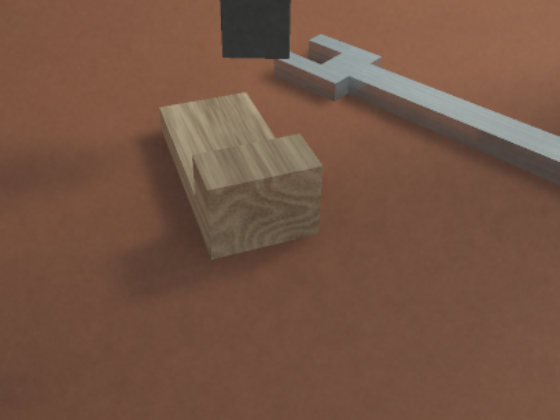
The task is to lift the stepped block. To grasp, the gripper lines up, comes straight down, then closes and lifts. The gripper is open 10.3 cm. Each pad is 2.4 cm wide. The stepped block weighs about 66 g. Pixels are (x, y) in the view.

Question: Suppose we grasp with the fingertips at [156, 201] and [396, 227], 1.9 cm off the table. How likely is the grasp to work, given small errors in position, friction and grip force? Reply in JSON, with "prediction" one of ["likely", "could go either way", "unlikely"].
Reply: {"prediction": "could go either way"}
